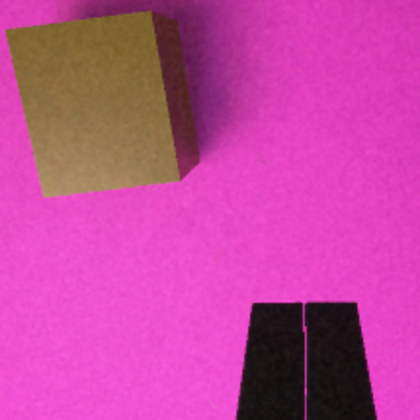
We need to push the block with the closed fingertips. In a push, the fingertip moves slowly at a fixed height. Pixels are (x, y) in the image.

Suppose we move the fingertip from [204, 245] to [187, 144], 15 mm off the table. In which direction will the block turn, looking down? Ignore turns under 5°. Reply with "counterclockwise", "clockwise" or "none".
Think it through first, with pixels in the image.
In the image, it goes mostly up.
The center of mass is at [114, 103]. Projected to the push's height, it's at [119, 102].
The push's line passes right of the center of mass.
Pushing up, right of the center of mass, turns it counterclockwise.
Answer: counterclockwise
